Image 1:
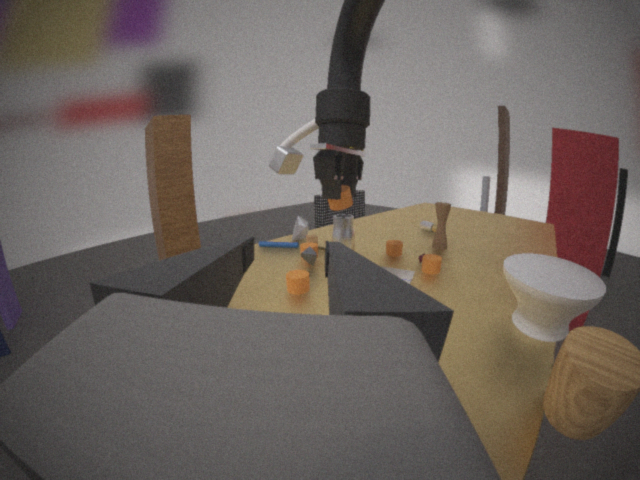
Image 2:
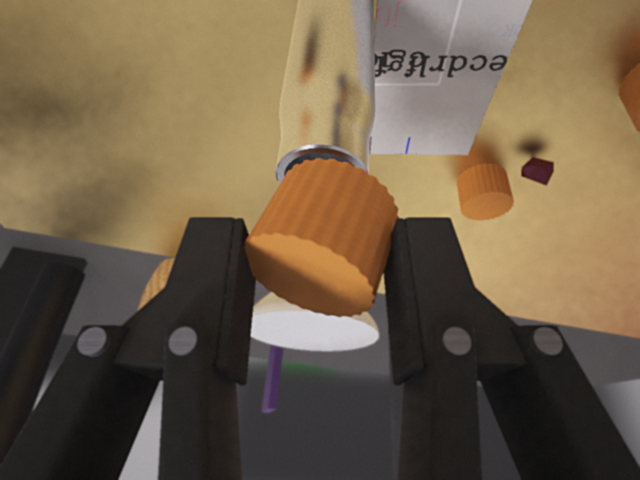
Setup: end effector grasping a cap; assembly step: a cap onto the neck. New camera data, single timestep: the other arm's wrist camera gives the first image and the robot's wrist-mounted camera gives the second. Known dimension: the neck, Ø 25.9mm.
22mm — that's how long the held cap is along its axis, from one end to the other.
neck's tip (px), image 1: (343, 216)
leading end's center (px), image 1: (341, 205)
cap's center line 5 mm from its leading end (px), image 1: (340, 201)
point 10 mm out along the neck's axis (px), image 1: (343, 208)
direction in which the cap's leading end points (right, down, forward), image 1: [0.24, 0.85, 0.47]
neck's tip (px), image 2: (321, 179)
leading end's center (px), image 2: (338, 207)
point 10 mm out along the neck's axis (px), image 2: (319, 209)
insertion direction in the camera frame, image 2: [0.07, -0.86, 0.50]
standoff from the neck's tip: 13 mm
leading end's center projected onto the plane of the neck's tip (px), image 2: (340, 168)
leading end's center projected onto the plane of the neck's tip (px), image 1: (341, 215)
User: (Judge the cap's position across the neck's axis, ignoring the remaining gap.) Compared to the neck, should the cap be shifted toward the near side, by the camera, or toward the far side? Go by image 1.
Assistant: Toward the near side, 7 mm.
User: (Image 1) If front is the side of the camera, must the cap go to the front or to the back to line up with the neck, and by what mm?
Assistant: To the front, 7 mm.
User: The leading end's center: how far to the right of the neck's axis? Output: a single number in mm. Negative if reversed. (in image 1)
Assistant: -3
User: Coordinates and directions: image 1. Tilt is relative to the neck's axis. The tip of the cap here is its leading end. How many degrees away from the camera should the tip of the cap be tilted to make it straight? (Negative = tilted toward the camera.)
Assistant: -12°
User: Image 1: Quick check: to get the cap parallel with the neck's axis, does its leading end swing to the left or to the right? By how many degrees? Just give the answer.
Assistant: left, 12°
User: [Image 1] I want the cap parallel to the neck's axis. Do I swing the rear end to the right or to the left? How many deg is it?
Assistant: right, 12°
